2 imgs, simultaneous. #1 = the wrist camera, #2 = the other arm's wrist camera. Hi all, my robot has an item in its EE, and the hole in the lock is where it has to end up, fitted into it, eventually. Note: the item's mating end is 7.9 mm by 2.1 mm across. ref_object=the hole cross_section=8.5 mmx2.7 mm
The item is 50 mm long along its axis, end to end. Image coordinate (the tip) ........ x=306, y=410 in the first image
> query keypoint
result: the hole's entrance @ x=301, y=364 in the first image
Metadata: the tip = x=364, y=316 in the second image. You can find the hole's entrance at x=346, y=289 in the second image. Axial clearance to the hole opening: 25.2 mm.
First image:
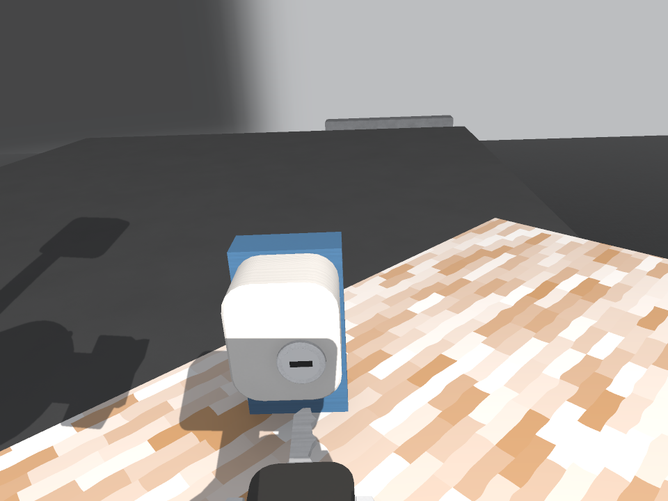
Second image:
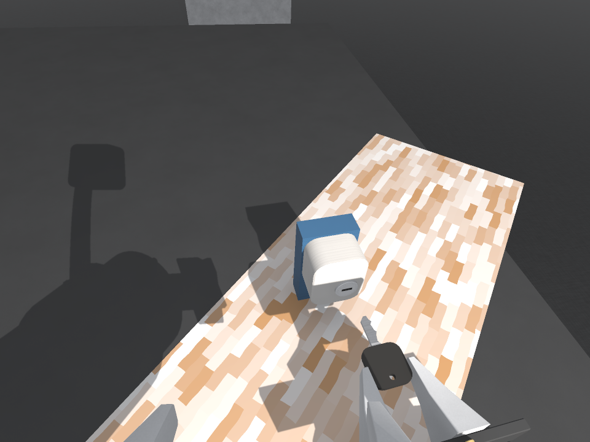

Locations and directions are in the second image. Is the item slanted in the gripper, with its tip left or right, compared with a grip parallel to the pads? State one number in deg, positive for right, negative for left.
-2
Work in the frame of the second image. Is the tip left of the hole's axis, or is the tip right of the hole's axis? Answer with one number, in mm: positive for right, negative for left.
3.6
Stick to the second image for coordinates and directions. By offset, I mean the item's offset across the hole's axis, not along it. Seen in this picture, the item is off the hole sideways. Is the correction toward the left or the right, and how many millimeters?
Toward the left, 3.6 mm
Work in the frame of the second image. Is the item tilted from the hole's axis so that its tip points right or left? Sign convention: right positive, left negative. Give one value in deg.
-1
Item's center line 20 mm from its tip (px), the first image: x=303, y=459
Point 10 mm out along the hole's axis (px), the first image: x=299, y=381
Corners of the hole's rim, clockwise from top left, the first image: x=289, y=361, x=312, y=360, x=312, y=366, x=289, y=367
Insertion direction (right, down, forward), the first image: [0.01, -0.39, 0.92]
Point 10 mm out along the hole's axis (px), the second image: x=351, y=300
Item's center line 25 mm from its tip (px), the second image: x=378, y=349
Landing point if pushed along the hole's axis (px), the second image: x=351, y=288
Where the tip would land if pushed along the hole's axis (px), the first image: x=311, y=362
